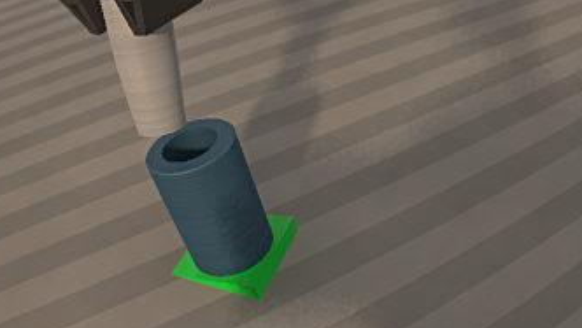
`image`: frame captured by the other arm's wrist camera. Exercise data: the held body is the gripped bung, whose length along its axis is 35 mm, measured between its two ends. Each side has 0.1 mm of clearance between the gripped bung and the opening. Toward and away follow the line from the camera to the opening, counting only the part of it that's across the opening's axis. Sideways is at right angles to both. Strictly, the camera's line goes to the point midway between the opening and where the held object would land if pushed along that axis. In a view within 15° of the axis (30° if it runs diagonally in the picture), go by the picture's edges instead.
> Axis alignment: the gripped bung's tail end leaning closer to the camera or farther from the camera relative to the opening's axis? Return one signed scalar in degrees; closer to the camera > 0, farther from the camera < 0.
-8.1
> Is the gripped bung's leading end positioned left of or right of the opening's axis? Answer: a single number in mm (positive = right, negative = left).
-4.7
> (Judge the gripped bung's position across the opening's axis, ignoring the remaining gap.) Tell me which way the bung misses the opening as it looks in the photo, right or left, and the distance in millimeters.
Left, 4.7 millimeters
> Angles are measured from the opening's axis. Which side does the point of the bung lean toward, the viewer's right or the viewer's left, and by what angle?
The viewer's left, 9.3°
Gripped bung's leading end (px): (162, 126)
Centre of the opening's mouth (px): (189, 144)
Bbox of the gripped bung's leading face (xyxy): [138, 117, 186, 136]
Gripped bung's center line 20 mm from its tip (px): (145, 51)
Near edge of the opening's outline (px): (195, 158)
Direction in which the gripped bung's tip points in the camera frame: [0.13, 0.91, 0.39]
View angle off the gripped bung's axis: 71.8°
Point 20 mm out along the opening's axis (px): (163, 79)
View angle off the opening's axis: 61.0°
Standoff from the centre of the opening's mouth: 8.8 mm
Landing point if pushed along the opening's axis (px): (174, 154)
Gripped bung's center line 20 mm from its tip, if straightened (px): (134, 58)
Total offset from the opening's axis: 5.1 mm
